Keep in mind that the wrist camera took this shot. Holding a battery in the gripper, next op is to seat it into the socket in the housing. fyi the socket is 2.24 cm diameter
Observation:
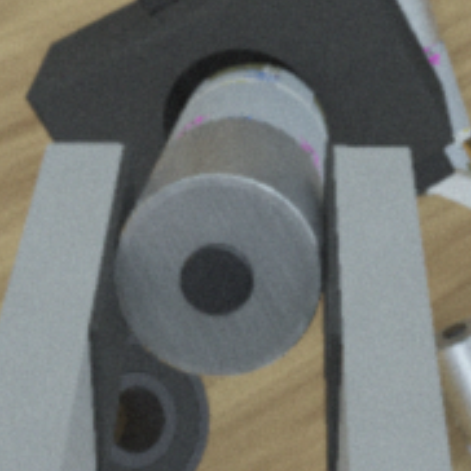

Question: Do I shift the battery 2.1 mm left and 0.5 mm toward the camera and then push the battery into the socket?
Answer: Not yet. Swing the battery's tail end 2° right and 10° away from the camera, pivoting on its leading end. Then make that move, and guide it straight in.
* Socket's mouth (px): [240, 122]
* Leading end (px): [254, 136]
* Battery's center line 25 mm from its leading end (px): [243, 176]
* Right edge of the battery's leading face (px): [327, 144]
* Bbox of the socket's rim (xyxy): [163, 49, 317, 193]
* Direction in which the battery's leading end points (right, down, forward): [0.02, -0.19, 0.98]
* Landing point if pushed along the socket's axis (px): [254, 127]
